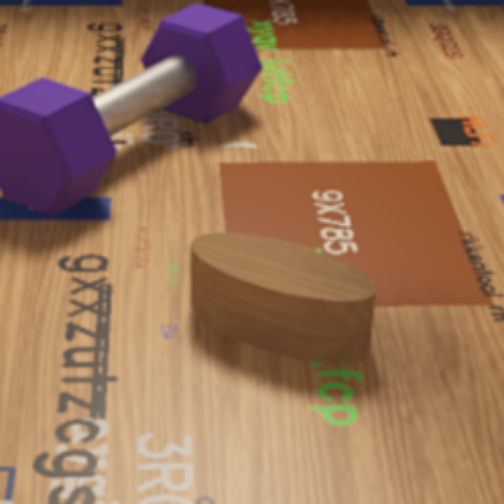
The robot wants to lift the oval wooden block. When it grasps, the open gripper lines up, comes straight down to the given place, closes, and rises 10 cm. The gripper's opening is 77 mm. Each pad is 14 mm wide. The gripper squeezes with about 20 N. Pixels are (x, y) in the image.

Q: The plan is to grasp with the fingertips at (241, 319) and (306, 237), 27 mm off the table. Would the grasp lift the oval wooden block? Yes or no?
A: Yes
